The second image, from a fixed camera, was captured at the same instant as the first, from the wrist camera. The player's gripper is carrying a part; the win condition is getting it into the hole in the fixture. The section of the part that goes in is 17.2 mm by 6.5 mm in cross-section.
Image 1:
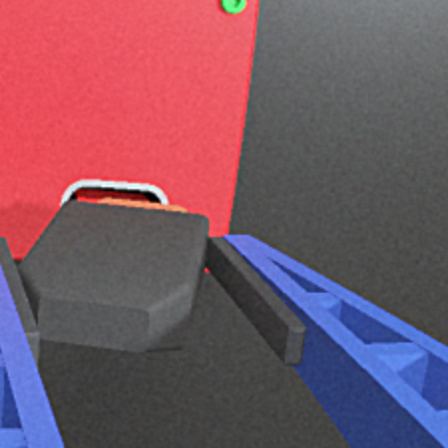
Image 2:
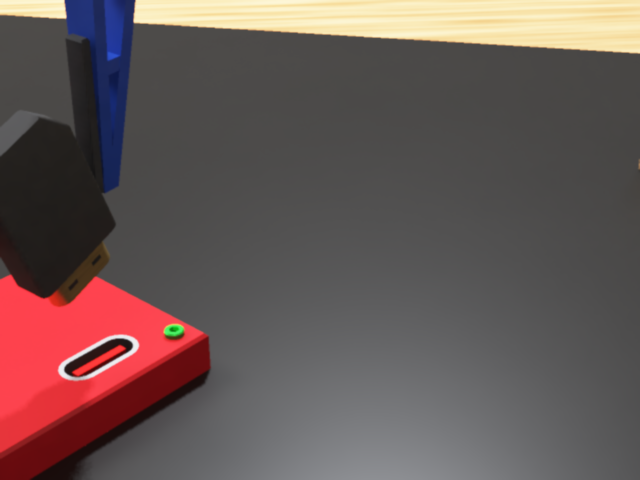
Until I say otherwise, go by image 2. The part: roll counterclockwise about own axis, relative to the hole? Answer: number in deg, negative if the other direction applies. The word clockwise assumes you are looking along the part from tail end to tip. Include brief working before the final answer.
Across its tip, its midline runs from (54, 305) to (105, 251)
Matched to the hole, that would run from (52, 304) to (107, 252)
So it's rolled about 4° counterclockwise
Final answer: +4

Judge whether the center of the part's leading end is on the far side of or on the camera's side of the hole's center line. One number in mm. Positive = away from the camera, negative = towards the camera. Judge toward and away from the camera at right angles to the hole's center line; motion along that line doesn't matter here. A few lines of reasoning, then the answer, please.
Image 2: tip at (80, 278), hole at (99, 357)
Image 1: tip at (141, 220), hole at (115, 207)
Let g be the gap along the axis, d the offset away from image 2's camera, and s the offset to the right in image 2
s ≈ -2.1 mm
In image 2 it looks 17.6 mm out along the axis: 0.83 g + 0.56 d = 17.6
In image 1 it looks 2.1 mm across the axis (right is positive): 0.99 d + 0.17 s = 2.1
Solving: g = 19.5 mm, d = 2.5 mm
Final answer: +2.5

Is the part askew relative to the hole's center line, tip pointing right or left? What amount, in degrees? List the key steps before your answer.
Tip at (80, 278)
30 mm back along its center line: (30, 184)
If it were straight, that would be at (64, 153)
The difference has a component of 37.6 px left
At about 5.01 px/mm, that's 37.6 / 5.01 = 7.5 mm
Its tail end leans asin(7.5 / 30) = 14° that way, so its tip points right
Final answer: Right, 14 deg

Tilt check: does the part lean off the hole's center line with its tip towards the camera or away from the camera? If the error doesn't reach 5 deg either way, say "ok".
Away
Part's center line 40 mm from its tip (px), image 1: (97, 314)
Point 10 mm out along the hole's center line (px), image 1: (127, 222)
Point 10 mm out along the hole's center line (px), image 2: (94, 319)
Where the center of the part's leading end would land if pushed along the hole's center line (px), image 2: (89, 352)
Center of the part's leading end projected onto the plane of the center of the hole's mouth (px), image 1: (116, 189)
